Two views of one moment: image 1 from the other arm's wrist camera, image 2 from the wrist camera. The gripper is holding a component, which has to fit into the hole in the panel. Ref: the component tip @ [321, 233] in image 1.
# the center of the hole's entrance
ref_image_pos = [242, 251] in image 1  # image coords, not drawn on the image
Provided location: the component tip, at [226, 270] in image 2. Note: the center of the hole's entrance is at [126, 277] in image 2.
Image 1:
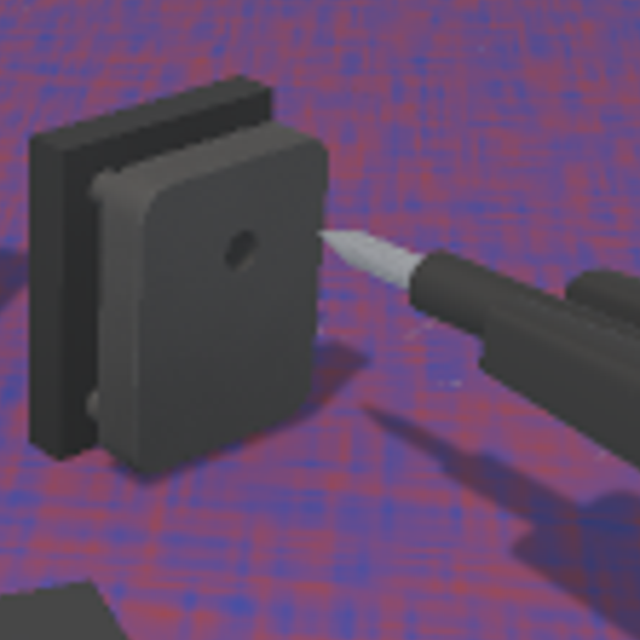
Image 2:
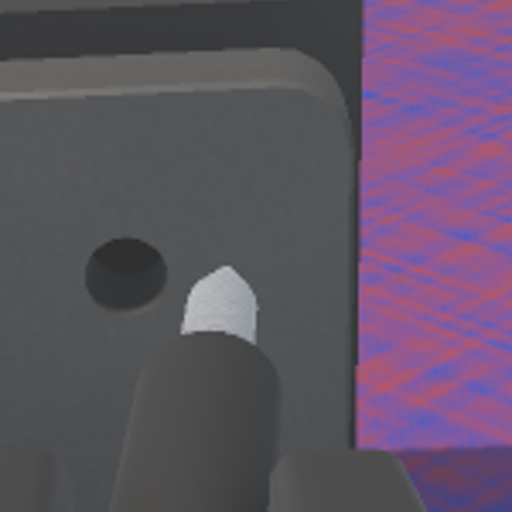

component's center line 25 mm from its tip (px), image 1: [450, 289]
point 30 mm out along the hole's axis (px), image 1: [403, 327]
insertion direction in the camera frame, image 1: [-0.61, -0.38, 0.69]
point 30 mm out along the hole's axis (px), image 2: [120, 477]
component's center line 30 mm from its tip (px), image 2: [201, 461]
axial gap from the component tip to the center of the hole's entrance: 8 mm
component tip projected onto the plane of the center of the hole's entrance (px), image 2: [223, 227]
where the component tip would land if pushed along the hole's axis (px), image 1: [281, 215]
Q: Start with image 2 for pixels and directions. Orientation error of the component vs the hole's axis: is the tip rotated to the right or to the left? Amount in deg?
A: right, 5°
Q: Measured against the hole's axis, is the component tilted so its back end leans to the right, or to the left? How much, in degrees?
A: left, 5°
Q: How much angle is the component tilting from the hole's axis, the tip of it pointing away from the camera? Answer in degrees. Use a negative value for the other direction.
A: 3
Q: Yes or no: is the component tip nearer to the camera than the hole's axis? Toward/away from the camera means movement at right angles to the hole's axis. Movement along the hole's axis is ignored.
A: yes
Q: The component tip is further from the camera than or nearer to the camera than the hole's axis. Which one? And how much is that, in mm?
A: nearer, 4 mm
